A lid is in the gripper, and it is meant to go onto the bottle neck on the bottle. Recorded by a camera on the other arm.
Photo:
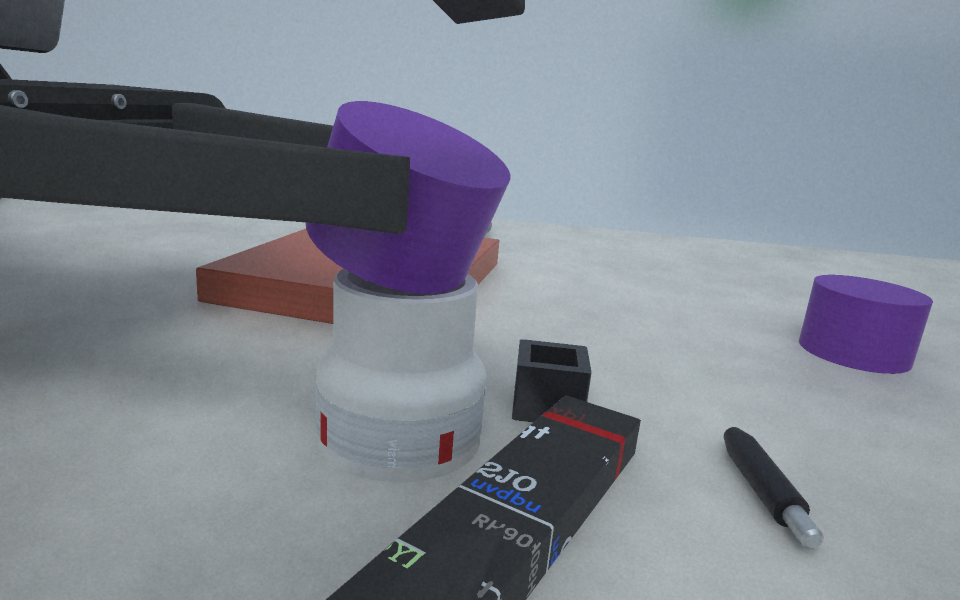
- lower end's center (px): (388, 244)
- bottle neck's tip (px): (407, 277)
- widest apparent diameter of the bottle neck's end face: 139 px
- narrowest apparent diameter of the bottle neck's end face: 38 px
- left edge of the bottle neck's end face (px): (337, 274)
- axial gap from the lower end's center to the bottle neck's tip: 8.5 mm
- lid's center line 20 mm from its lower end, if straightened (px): (391, 170)
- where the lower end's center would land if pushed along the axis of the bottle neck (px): (387, 274)
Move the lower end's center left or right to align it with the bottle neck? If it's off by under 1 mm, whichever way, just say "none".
right
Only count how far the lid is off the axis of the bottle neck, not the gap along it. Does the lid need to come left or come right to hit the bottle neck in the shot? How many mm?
Right, 5.3 mm
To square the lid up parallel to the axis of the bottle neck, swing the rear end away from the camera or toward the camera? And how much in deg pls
14.3° away
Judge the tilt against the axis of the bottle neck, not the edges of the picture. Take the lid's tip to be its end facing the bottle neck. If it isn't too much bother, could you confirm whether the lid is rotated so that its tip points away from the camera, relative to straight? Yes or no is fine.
Yes
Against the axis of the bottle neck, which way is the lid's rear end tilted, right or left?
right
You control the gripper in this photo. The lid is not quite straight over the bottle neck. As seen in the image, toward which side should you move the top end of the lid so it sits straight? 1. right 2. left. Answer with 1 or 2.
2
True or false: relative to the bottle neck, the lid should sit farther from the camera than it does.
False
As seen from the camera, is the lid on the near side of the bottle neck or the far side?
far
